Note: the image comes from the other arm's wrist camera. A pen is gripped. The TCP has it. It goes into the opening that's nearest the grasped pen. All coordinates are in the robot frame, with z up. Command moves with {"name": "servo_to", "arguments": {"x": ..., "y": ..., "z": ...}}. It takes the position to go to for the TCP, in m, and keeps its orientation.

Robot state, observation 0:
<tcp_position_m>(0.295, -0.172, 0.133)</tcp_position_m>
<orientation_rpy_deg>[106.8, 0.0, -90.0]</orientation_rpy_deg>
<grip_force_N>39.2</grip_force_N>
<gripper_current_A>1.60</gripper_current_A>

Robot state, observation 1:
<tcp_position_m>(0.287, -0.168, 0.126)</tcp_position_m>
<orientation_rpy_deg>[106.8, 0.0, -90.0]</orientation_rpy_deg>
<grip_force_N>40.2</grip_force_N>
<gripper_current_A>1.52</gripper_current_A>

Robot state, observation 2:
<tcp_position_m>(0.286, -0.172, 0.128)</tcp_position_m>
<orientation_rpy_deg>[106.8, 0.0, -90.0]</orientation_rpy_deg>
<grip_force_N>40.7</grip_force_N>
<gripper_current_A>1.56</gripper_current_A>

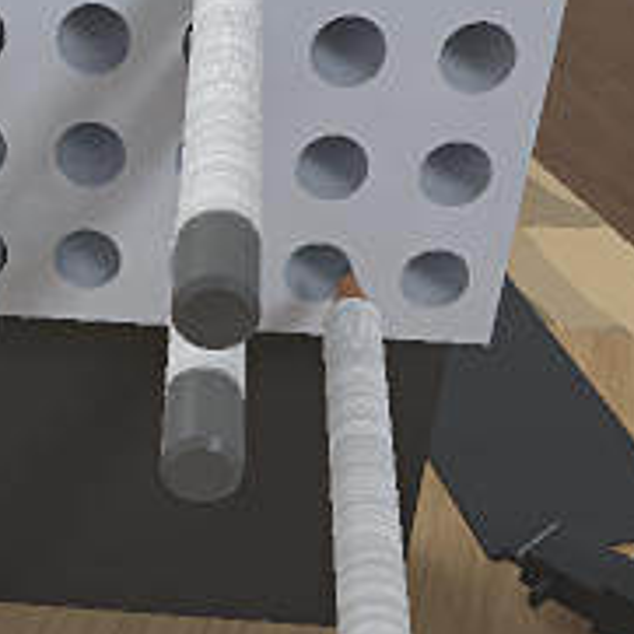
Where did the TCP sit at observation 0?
(0.295, -0.172, 0.133)
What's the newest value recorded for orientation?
[106.8, 0.0, -90.0]
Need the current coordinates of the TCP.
(0.286, -0.172, 0.128)
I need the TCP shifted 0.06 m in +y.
{"name": "servo_to", "arguments": {"x": 0.286, "y": -0.112, "z": 0.128}}
